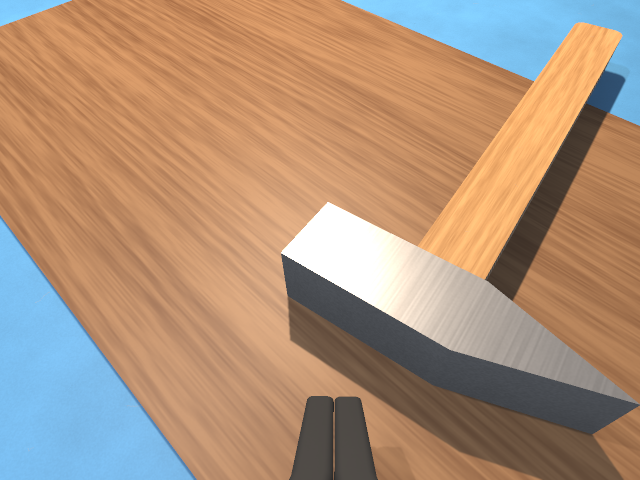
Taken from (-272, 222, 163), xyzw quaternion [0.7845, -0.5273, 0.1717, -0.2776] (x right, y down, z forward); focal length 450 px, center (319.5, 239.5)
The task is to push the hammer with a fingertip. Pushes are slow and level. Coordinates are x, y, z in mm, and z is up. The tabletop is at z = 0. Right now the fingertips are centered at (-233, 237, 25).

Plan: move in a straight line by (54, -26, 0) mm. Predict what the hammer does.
It slides, and turns counterclockwise by about 20° (seen from above).

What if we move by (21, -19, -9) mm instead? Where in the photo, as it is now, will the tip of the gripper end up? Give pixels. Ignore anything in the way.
(410, 383)
